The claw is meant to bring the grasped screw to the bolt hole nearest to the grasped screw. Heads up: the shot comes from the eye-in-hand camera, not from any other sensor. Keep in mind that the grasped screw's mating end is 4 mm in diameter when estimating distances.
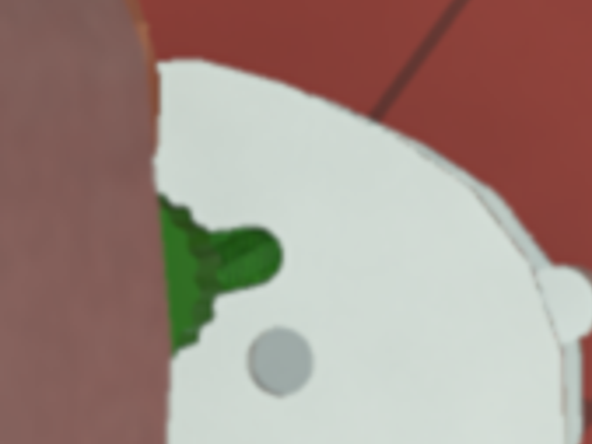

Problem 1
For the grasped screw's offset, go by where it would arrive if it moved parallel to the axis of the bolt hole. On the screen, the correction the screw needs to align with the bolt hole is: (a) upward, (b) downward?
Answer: (b) downward
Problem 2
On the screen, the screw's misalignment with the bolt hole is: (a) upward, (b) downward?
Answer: (a) upward
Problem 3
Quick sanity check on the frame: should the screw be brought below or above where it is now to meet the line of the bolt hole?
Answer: Below
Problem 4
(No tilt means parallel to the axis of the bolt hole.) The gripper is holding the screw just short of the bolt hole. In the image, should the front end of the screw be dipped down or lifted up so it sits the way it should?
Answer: down
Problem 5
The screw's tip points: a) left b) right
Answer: b
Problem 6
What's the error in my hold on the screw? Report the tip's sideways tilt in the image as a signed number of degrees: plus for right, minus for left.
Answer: 5°
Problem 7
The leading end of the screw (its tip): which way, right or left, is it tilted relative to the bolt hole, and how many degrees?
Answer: Right, 5°
